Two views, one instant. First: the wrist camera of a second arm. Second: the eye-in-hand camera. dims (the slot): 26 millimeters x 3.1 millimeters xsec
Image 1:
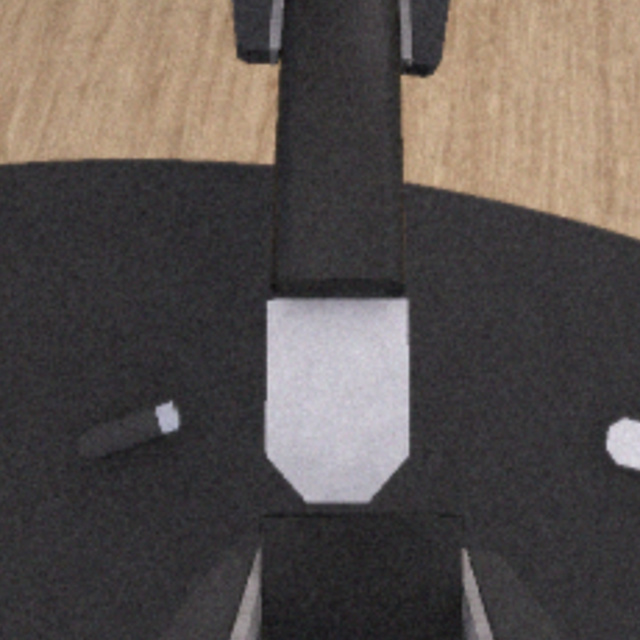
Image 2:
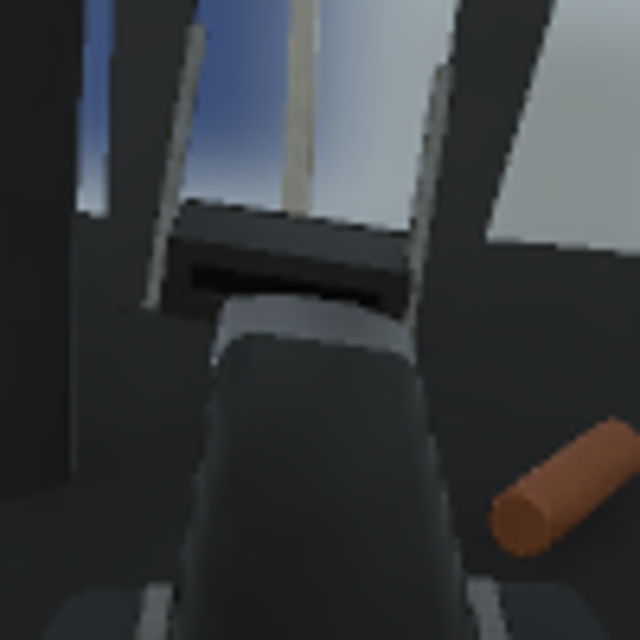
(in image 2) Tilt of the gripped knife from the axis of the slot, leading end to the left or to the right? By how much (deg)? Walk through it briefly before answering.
Leading end at (315, 301)
50 mm back along its center line: (317, 430)
If it were straight, that would be at (317, 430)
The difference has a component of 0.0 px to the left
At about 9.55 px/mm, that's 0.0 / 9.55 = 0.0 mm
Its rear end leans asin(0.0 / 50) = 0° that way
Final answer: 0°
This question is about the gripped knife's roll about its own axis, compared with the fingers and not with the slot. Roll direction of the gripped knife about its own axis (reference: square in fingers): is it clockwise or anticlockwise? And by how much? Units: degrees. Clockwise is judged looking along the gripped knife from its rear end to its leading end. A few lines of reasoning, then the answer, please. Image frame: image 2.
Across its leading end, its midline runs from (276, 295) to (353, 306)
Square in the fingers, that would run from (276, 301) to (354, 300)
So it's rolled about 9° clockwise
Final answer: 9° clockwise
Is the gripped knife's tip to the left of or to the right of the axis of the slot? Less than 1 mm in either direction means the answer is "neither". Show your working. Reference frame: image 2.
Leading end at (315, 301), slot at (284, 293)
Gap along the axis ≈ 2.3 mm
Pushed straight in, it lands at (315, 296)
Its miss has a component of 30.3 px to the right
Scale that way ≈ 7.28 px/mm
Offset = 30.3 / 7.28 = 4.2 mm
Final answer: Right
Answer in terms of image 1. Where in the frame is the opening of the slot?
(361, 514)
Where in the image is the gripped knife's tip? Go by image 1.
(337, 501)
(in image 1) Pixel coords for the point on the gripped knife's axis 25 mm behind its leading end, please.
(337, 358)
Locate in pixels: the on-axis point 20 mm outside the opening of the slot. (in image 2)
(282, 336)
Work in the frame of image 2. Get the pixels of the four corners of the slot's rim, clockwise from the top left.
(192, 269), (379, 298), (375, 319), (189, 290)
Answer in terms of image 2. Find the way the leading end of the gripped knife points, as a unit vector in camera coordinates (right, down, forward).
[-0.01, -0.48, 0.88]
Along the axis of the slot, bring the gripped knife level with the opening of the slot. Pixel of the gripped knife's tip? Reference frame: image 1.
(337, 515)
